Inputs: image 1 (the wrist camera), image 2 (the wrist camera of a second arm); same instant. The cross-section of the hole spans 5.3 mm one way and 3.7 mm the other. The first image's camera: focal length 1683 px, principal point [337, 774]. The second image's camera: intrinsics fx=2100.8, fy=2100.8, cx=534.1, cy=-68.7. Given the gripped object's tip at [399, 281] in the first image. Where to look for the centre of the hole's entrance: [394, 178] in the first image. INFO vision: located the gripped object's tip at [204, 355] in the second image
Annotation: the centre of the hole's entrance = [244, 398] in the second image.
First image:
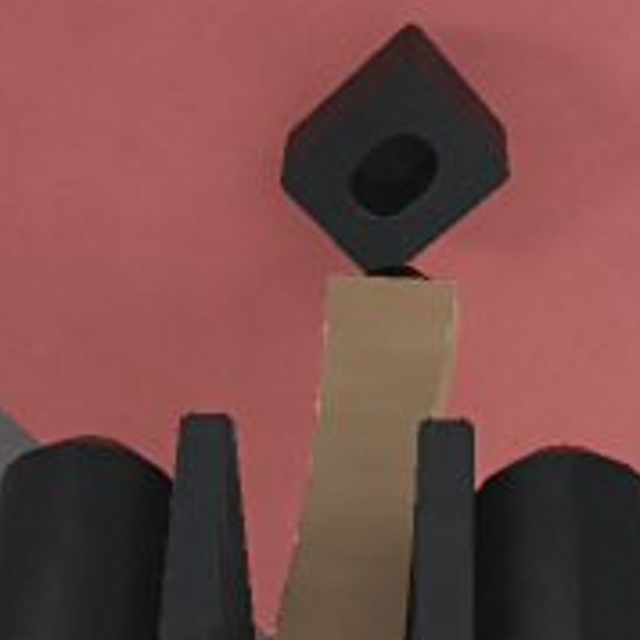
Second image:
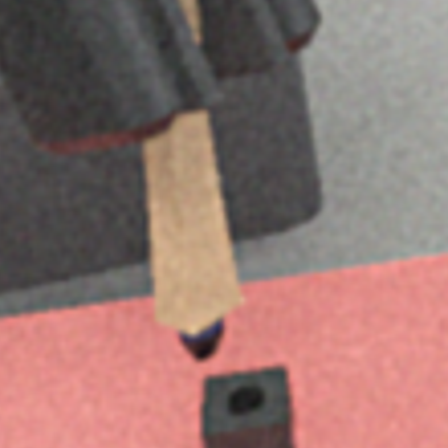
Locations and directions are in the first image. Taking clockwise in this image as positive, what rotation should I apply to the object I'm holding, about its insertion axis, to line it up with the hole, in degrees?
-43°

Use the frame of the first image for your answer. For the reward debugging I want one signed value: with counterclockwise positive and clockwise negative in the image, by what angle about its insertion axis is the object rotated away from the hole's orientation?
-43°

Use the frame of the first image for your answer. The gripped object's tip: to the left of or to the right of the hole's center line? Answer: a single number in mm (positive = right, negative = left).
0.4

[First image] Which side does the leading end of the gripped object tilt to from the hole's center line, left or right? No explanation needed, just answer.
right

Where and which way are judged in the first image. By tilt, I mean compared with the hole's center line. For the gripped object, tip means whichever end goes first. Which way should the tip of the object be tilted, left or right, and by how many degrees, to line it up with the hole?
Left, 4 degrees

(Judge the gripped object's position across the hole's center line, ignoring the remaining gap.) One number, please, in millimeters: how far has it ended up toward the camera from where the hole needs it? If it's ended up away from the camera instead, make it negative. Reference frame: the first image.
-4.3 mm

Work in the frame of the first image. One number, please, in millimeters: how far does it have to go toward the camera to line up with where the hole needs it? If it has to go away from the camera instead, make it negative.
+4.3 mm
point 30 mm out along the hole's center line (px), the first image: [387, 467]
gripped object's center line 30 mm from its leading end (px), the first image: [350, 600]
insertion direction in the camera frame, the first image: [0.03, -0.68, 0.73]
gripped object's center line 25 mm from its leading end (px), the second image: [175, 129]
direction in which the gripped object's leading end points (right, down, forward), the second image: [0.06, 0.94, 0.34]
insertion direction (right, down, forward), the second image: [0.10, 0.92, 0.38]
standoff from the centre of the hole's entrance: 4.1 mm
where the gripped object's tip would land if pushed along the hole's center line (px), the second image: [211, 388]
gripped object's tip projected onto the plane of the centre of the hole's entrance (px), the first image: [399, 249]
